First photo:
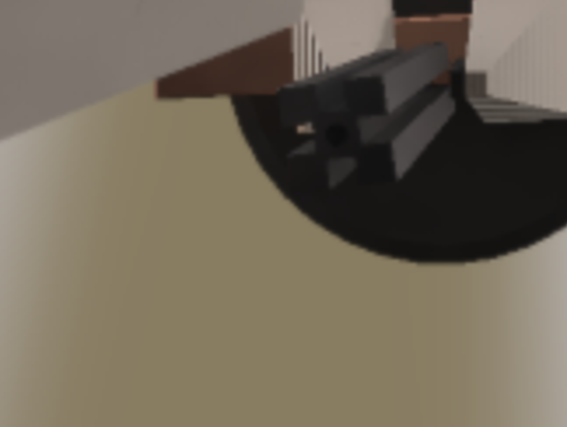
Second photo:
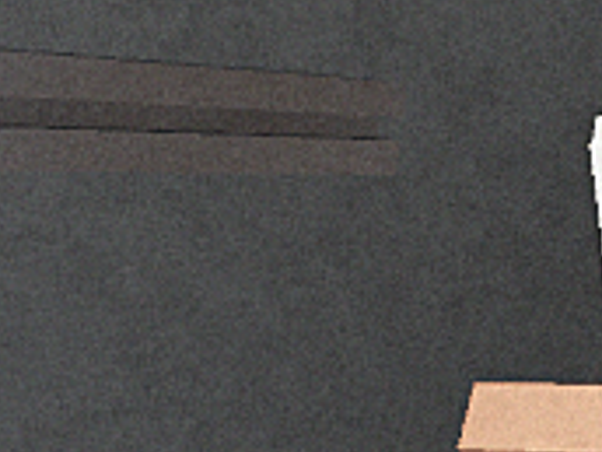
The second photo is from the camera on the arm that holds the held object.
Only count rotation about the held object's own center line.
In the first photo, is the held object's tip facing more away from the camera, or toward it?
Toward
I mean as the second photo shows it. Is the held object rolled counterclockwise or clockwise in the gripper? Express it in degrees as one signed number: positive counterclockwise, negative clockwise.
-5
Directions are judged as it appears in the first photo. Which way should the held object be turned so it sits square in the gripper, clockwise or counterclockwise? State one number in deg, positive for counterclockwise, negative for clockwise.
-5
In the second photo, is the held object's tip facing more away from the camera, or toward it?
Away
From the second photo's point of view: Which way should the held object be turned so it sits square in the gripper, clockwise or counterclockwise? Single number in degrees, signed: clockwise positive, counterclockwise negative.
-5
